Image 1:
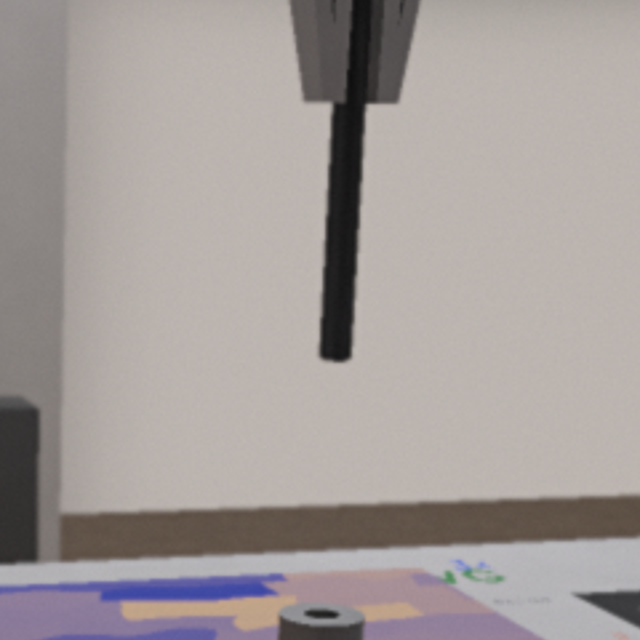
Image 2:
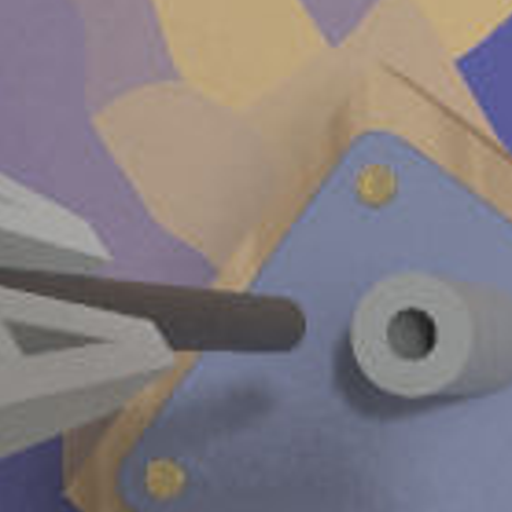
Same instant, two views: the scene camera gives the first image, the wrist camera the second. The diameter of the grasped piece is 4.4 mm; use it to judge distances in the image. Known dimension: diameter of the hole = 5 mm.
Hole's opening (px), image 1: [322, 614]
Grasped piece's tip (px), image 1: [335, 360]
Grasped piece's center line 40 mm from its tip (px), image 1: [352, 42]
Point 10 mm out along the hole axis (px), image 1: [325, 542]
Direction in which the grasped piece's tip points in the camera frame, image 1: [-0.04, 0.97, 0.23]
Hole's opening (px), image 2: [411, 334]
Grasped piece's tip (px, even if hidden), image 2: [281, 325]
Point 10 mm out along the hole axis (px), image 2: [379, 332]
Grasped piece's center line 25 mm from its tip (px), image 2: [148, 316]
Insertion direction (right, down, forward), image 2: [0.19, 0.00, 0.98]
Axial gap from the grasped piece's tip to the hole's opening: 34.4 mm
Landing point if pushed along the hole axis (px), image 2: [410, 333]
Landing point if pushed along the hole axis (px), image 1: [321, 614]

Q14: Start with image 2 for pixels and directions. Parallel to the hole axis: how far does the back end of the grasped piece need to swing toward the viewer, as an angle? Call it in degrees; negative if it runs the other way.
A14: 0

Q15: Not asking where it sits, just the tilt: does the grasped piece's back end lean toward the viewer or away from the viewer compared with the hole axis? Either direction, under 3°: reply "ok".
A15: ok
